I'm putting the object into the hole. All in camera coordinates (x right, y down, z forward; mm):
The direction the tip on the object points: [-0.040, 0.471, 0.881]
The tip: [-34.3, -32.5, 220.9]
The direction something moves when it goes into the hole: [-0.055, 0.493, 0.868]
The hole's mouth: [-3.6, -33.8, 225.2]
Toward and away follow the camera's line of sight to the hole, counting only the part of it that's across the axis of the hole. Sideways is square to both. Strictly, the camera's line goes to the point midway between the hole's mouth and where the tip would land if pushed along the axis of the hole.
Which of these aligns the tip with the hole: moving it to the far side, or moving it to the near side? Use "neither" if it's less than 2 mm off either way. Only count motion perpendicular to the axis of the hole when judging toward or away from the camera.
neither
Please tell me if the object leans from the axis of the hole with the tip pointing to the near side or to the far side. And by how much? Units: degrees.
1.4° to the far side
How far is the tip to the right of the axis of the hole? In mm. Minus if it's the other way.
-31.0
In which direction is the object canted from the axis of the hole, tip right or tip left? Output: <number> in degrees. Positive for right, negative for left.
1.0
